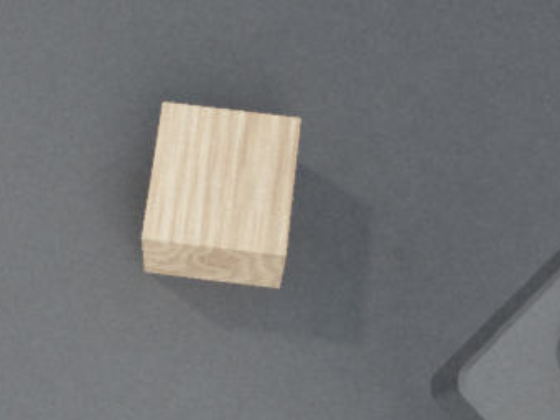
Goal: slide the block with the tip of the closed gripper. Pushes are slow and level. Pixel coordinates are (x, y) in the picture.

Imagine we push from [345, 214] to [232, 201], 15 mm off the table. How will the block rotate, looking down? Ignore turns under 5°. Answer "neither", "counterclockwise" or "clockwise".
neither
